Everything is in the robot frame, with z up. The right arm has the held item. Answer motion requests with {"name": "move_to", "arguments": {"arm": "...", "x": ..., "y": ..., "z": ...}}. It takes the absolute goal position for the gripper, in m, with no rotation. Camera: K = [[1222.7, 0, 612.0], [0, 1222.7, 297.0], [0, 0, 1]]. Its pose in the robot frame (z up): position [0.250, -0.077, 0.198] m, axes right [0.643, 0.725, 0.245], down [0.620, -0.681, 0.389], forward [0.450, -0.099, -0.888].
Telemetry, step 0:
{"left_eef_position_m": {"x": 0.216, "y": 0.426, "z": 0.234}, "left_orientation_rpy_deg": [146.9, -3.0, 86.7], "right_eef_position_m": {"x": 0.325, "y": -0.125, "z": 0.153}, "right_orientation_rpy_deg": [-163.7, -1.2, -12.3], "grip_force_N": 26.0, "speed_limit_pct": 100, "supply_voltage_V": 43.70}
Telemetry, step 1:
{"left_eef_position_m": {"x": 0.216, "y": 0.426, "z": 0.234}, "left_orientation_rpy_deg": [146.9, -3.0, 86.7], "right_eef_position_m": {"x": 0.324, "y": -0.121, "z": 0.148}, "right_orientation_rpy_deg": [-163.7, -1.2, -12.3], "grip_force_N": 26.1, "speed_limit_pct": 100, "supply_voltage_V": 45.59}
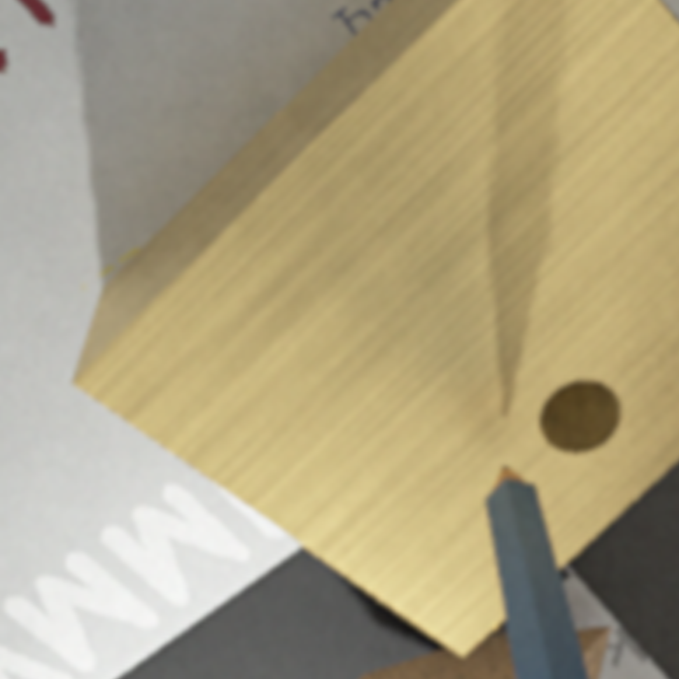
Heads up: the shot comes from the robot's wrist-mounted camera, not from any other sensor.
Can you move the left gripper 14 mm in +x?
{"name": "move_to", "arguments": {"arm": "left", "x": 0.230, "y": 0.426, "z": 0.234}}
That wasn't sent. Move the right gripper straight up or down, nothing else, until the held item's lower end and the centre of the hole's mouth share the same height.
{"name": "move_to", "arguments": {"arm": "right", "x": 0.324, "y": -0.121, "z": 0.144}}
